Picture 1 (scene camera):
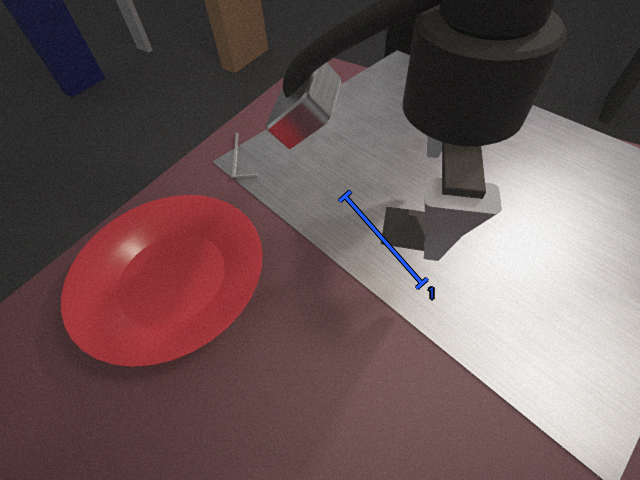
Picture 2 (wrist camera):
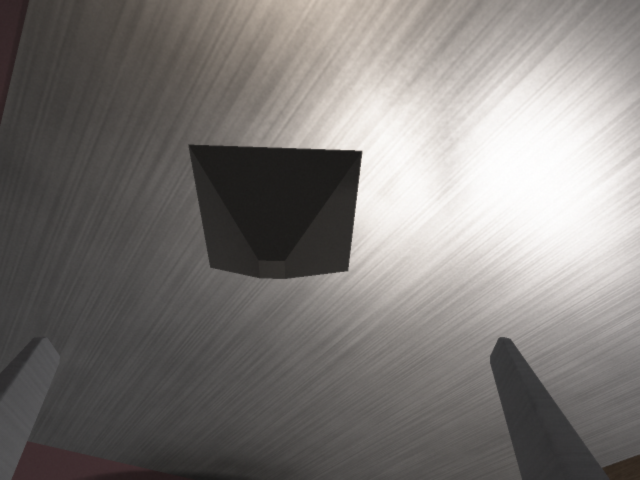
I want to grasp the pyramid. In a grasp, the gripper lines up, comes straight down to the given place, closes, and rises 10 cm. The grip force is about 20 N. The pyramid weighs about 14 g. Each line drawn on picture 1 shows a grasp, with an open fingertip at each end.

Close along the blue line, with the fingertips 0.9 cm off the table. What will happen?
The fingers miss it, and close on air.

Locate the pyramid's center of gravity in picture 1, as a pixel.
(409, 224)
